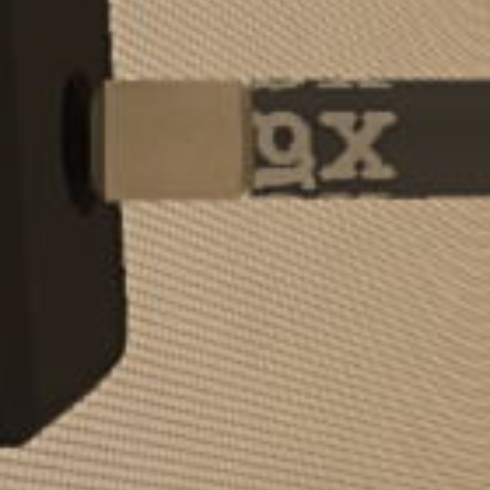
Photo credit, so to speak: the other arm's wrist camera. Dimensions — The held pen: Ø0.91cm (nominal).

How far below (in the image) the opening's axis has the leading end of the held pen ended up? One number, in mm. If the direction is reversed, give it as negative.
-0.1
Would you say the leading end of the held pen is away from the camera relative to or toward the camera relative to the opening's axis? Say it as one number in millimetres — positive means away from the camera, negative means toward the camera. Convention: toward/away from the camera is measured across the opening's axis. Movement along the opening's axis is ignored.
-0.2
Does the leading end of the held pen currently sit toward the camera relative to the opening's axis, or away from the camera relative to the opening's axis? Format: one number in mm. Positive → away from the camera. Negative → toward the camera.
-0.2
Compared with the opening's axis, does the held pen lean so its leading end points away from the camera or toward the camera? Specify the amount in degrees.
Toward, 12 degrees
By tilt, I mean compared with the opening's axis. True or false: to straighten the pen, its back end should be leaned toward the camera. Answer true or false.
true
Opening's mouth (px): (81, 142)
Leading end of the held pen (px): (93, 140)
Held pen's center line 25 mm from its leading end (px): (425, 138)
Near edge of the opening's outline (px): (63, 143)
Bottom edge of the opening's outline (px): (84, 206)
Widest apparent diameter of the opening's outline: 127 px
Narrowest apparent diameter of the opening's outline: 34 px
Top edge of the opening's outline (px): (78, 78)
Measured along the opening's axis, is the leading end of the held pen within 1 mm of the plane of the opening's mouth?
Yes
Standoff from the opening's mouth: 0.9 mm
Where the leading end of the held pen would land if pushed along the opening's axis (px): (80, 141)
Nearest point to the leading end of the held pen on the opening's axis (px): (93, 141)
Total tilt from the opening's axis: 13 degrees
